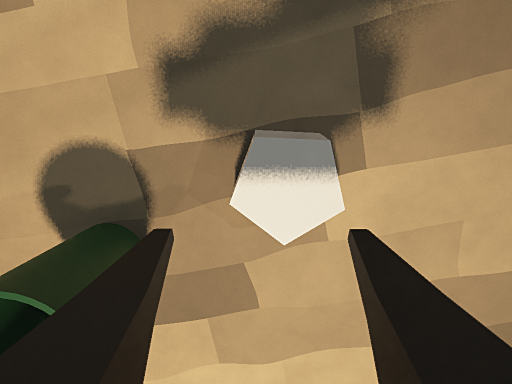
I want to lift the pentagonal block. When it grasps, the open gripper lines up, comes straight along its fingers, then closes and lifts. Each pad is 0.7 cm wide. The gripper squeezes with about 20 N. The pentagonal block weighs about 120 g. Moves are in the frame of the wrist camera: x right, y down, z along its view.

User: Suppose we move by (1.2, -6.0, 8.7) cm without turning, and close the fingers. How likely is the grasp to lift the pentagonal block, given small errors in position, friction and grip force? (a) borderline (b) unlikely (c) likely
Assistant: c
